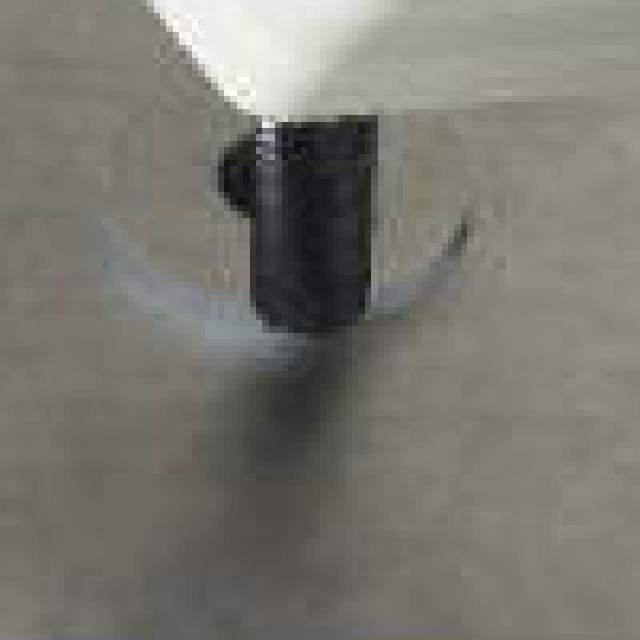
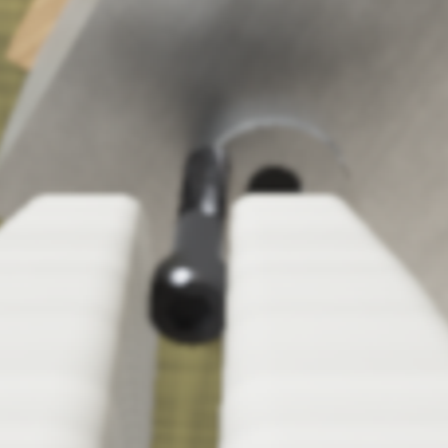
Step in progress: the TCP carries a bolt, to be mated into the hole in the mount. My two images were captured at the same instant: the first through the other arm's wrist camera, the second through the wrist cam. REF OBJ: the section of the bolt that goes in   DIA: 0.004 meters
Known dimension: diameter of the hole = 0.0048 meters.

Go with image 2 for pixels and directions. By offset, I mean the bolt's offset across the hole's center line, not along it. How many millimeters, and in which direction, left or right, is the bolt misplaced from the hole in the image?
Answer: 6 mm, left
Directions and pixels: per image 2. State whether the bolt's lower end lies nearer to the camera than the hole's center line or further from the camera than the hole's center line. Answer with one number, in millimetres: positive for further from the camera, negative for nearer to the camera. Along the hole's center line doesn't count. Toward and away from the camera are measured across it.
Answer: -2
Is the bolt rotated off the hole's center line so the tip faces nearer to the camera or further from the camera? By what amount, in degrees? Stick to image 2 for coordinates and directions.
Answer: 0°
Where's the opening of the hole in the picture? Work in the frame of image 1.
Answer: (287, 176)
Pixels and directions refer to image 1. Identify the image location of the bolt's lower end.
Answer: (309, 300)
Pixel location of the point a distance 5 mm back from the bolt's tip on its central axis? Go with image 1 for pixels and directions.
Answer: (313, 190)
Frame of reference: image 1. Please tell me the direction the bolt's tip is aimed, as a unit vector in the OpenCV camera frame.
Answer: [-0.04, 0.72, 0.70]
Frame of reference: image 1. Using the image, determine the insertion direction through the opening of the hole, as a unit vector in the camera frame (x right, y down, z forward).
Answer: [-0.04, 0.72, 0.70]
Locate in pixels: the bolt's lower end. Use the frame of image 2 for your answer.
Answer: (207, 166)
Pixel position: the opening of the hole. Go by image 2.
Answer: (274, 190)
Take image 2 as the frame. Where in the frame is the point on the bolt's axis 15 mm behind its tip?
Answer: (196, 263)
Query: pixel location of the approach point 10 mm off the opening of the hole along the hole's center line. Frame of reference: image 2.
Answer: (273, 253)
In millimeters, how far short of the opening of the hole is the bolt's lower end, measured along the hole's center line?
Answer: 0 mm
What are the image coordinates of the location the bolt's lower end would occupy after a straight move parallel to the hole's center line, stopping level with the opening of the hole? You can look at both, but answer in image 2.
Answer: (207, 165)
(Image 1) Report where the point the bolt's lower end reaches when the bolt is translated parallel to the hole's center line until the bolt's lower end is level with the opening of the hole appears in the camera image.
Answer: (309, 304)
